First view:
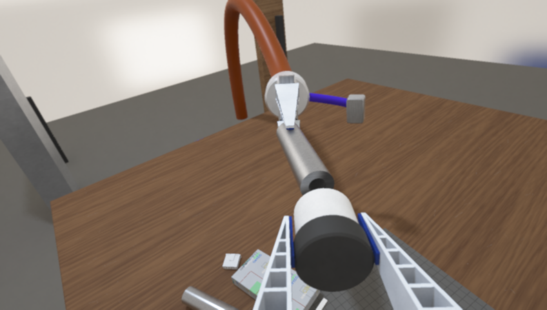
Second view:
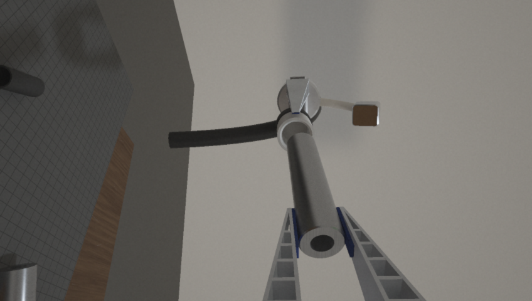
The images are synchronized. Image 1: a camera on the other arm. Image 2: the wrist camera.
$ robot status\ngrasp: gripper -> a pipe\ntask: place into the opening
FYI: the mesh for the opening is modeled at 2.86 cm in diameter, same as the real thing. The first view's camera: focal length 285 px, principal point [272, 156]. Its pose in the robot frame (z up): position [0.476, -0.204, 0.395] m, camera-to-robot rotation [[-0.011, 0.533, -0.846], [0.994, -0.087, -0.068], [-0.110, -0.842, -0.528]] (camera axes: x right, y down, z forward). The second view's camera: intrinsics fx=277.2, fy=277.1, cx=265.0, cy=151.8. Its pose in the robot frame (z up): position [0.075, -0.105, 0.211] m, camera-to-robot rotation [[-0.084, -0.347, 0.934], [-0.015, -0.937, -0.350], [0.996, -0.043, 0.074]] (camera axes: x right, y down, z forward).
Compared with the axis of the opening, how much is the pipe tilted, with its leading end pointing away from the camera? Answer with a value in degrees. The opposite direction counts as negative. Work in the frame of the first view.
3
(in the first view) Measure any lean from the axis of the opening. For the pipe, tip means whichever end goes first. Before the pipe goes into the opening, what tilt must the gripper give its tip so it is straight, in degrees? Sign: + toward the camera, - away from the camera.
+3°
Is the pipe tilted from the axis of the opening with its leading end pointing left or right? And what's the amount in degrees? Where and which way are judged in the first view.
9 deg right
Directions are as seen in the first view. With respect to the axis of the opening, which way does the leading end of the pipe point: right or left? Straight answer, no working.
Right
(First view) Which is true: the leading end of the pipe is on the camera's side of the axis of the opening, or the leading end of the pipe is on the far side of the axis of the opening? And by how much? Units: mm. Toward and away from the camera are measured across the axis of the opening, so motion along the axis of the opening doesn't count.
3 mm to the camera's side
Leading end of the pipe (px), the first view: [317, 186]
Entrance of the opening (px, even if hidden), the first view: [322, 213]
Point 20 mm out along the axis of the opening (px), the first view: [319, 196]
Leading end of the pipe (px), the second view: [301, 145]
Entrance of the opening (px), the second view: [295, 135]
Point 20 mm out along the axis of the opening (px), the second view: [297, 142]
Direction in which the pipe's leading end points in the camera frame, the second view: [0.01, -0.50, 0.86]
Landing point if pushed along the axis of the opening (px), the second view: [298, 135]
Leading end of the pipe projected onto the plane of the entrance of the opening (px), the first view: [322, 210]
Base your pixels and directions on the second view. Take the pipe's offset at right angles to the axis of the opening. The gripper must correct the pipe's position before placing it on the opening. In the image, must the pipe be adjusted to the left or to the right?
To the left
